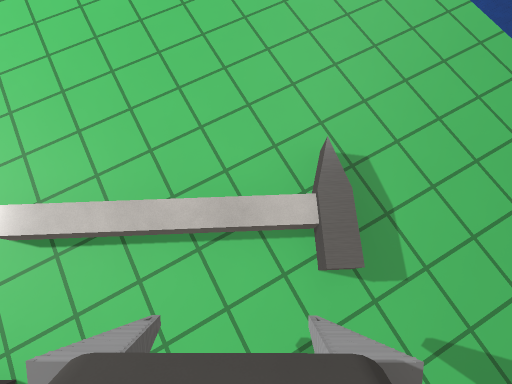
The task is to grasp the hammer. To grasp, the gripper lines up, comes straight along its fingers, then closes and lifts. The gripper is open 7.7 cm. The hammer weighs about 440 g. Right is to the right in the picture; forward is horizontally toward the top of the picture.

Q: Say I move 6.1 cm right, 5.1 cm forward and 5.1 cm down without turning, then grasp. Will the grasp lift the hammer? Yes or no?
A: Yes

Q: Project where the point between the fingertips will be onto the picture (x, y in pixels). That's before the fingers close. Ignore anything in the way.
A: [321, 237]
